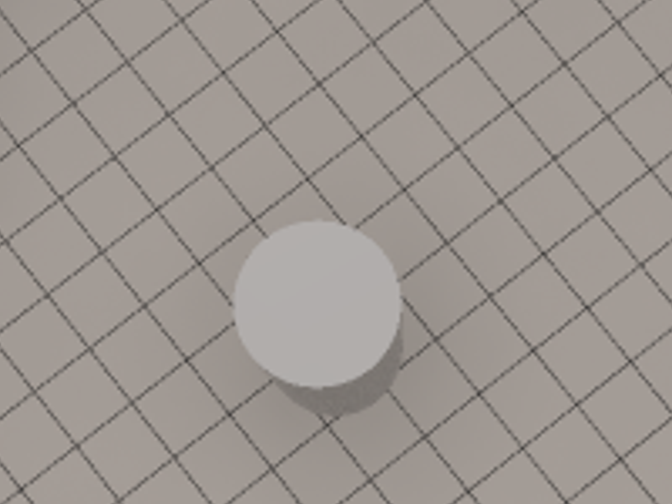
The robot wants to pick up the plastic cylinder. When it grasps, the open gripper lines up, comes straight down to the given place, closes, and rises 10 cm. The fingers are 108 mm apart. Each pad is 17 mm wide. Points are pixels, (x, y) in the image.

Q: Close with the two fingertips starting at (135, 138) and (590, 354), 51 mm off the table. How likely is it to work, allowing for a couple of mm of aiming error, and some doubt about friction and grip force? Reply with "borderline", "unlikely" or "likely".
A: borderline
